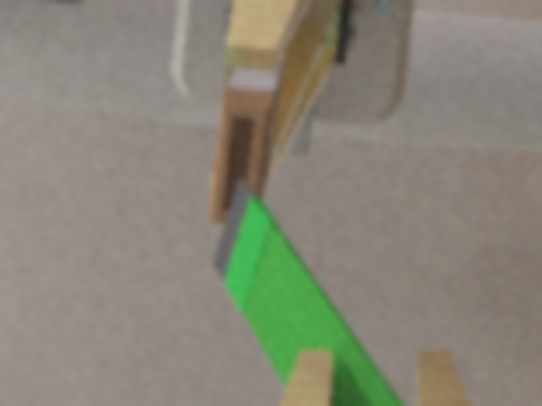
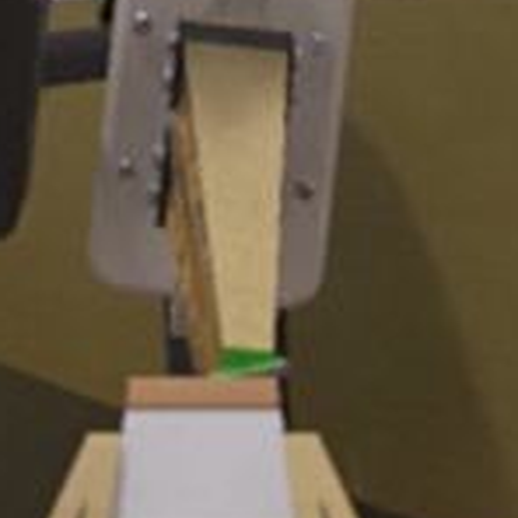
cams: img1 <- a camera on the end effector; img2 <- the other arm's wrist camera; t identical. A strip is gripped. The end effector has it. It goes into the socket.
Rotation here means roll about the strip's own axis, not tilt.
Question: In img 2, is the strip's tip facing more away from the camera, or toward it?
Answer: toward

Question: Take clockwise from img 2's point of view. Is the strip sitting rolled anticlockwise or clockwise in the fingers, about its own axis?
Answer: anticlockwise
